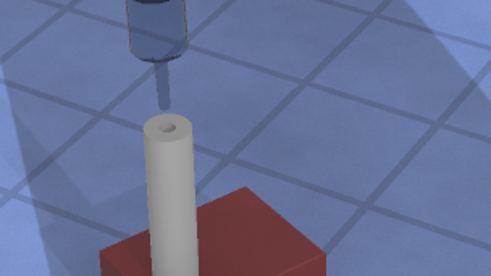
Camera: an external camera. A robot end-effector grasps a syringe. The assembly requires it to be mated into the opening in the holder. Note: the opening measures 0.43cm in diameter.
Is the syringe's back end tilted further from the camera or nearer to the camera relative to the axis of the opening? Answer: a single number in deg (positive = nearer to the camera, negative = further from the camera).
+2
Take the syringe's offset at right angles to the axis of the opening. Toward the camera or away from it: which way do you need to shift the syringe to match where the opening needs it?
Away
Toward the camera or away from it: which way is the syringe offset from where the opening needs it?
Toward
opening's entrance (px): (167, 127)
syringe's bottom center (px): (164, 106)
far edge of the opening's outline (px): (167, 122)
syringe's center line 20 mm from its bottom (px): (158, 40)
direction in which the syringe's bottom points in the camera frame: [0.07, 0.84, 0.54]
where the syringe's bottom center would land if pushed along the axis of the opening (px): (166, 131)
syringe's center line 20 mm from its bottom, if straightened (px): (160, 39)
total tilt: 2°
